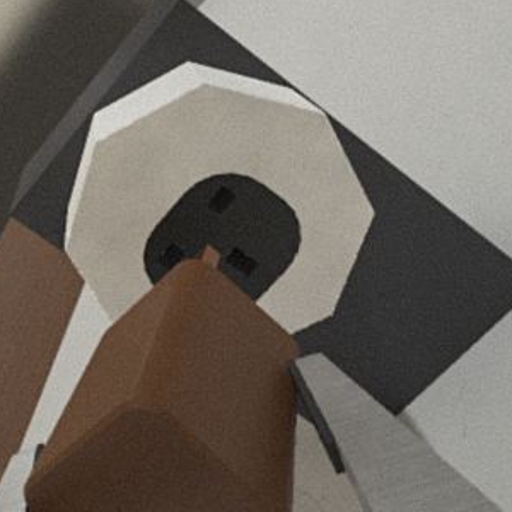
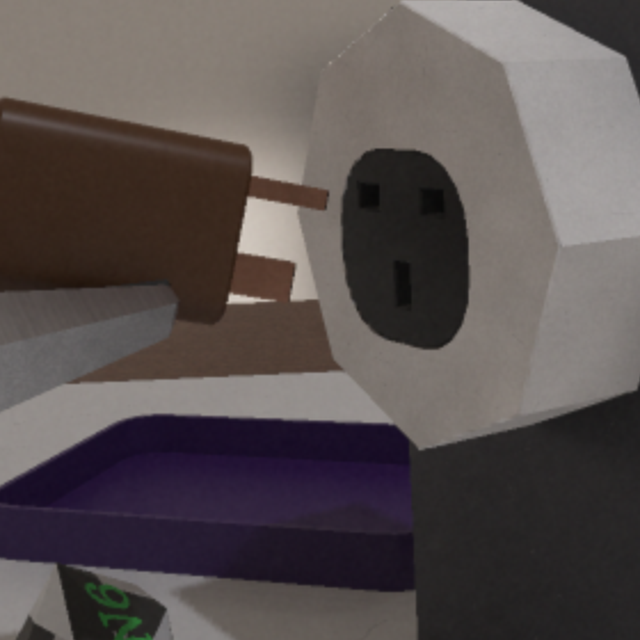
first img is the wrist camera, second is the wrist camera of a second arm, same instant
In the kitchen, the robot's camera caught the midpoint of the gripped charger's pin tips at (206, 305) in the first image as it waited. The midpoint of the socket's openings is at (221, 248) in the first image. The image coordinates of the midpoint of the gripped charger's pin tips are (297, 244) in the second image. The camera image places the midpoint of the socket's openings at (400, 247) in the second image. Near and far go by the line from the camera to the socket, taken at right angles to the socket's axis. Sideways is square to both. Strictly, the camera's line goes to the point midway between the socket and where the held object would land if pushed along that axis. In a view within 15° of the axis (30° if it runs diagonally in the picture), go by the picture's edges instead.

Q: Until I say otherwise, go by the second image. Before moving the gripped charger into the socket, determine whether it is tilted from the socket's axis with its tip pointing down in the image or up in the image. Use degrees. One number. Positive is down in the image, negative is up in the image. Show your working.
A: Tip at (297, 244)
50 mm back along its center line: (44, 199)
If it were straight, that would be at (54, 274)
The difference has a component of 77.0 px up in the image
At about 5.51 px/mm, that's 77.0 / 5.51 = 14.0 mm
Its back end leans asin(14.0 / 50) = 16° that way, so its tip points down in the image
Answer: +16
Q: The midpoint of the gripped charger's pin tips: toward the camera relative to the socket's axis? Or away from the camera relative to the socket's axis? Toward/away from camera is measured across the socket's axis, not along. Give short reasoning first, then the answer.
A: The second image: tip at (297, 244), socket at (400, 247)
The first image: tip at (206, 305), socket at (221, 248)
Let g be the gap along the axis, d the offset away from the second image's camera, and s the offset downward in the second image
s ≈ -3.0 mm
In the second image it looks 20.0 mm out along the axis: 0.83 g + 0.56 d = 20.0
In the first image it looks -9.5 mm across the axis (right is positive): -0.79 d + 0.61 s = -9.5
Solving: g = 17.5 mm, d = 9.7 mm
Answer: away
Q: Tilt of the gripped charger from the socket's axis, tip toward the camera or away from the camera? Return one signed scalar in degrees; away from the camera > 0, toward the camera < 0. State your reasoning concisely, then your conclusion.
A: If it were straight, the gripped charger would be seen about 61° from end-on
It's seen about 73° from end-on
Its back end leans 73 - 61 = 12° away from the camera, so its tip points toward the camera
Answer: -12
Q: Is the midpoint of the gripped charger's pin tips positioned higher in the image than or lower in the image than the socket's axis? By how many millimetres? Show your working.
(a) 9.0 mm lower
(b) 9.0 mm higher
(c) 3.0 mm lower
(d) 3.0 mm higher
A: Tip at (297, 244), socket at (400, 247)
Gap along the axis ≈ 17.6 mm
Pushed straight in, it lands at (372, 235)
Its miss has a component of 15.0 px up in the image
Scale that way ≈ 4.98 px/mm
Offset = 15.0 / 4.98 = 3.0 mm
Answer: d
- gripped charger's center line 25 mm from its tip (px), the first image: (187, 369)
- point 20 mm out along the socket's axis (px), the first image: (238, 286)
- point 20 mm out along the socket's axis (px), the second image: (313, 258)
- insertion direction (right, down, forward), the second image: [0.85, -0.06, 0.52]
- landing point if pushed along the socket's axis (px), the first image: (195, 269)
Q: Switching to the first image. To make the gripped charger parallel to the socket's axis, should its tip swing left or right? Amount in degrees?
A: left, 19 degrees
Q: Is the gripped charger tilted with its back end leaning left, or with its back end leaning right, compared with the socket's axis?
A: left
